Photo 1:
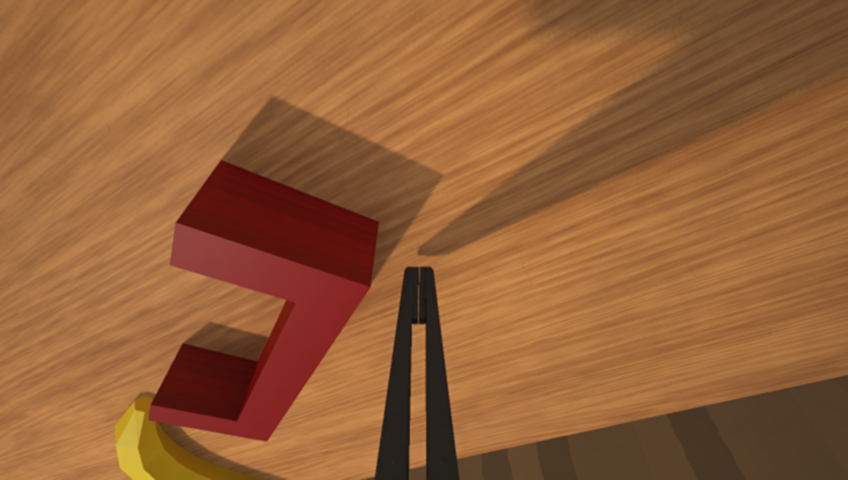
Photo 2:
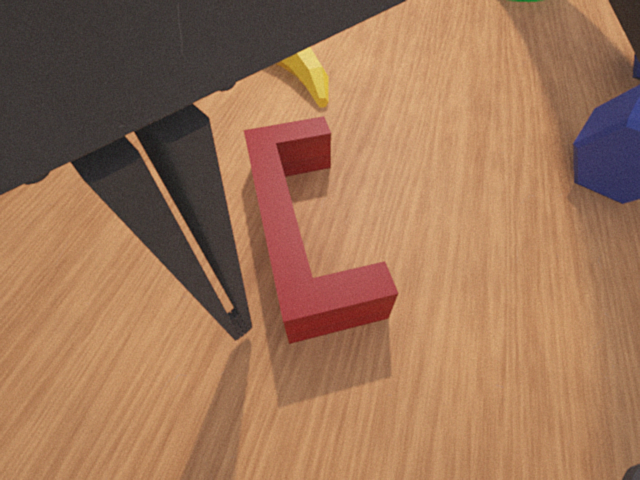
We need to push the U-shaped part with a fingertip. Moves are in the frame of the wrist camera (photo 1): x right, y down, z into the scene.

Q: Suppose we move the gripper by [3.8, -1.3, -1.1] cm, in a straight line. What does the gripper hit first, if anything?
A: Nothing

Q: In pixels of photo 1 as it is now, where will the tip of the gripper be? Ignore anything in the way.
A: [534, 233]
